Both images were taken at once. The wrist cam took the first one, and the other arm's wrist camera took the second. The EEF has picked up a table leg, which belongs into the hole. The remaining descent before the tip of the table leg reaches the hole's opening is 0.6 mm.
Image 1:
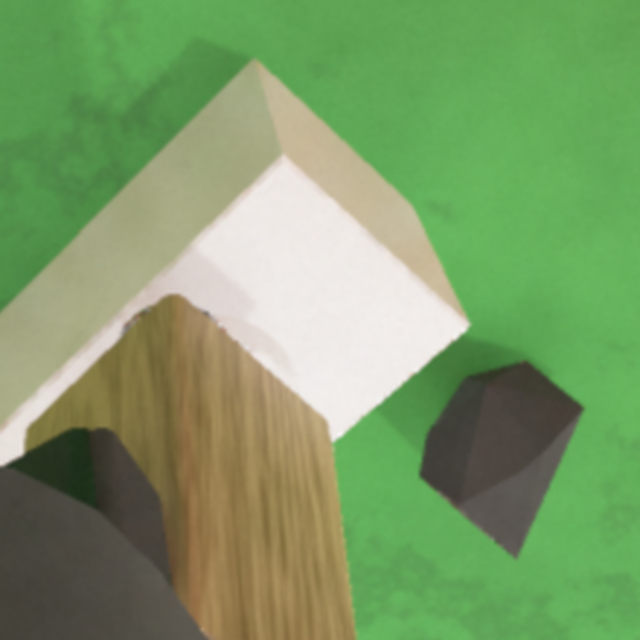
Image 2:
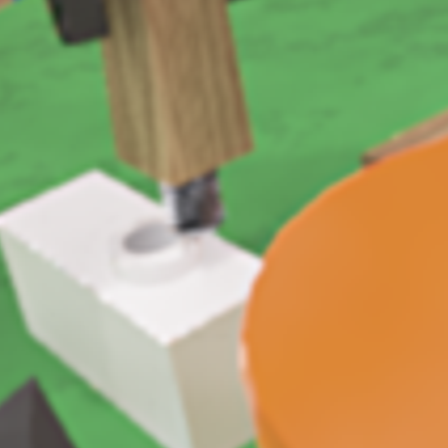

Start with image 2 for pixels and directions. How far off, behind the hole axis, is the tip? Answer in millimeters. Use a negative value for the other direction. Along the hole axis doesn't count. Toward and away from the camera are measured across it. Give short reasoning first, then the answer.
Image 2: tip at [196, 223], hole at [152, 238]
Image 1: tip at [172, 351], hole at [210, 419]
Let g be the gap along the axis, d the offset away from image 2's camera, and s the offset to the right in image 2
s ≈ 12.2 mm
In image 2 it looks 1.1 mm out along the axis: 0.87 g + 0.49 d - 0.01 s = 1.1
In image 1 it looks -3.9 mm across the axis (right is positive): -0.98 d - 0.2 s = -3.9
Solving: g = 0.6 mm, d = 1.5 mm
=> 1.5
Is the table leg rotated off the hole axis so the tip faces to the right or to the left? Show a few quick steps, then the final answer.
Tip at [196, 223]
50 mm back along its center line: [167, 45]
If it were straight, that would be at [159, 46]
The difference has a component of 7.3 px to the right
At about 4.12 px/mm, that's 7.3 / 4.12 = 1.8 mm
Its rear end leans asin(1.8 / 50) = 2° that way, so its tip points to the left
=> left
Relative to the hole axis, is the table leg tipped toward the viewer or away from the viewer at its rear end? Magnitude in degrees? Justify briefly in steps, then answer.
If it were straight, the table leg would be seen about 61° from end-on
It's seen about 61° from end-on
Its rear end leans 61 - 61 = 0°
=> 0°
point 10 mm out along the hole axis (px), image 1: [214, 460]
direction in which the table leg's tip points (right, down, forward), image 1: [0.02, -0.44, 0.90]
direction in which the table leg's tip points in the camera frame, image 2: [0.13, 0.85, 0.51]
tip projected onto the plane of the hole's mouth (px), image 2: [197, 225]
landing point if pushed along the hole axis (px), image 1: [172, 349]
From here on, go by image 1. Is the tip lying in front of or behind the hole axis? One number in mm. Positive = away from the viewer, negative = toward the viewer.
-11.6
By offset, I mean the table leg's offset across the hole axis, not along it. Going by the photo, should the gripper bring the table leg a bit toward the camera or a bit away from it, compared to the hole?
A bit away from the camera, 11.6 mm.
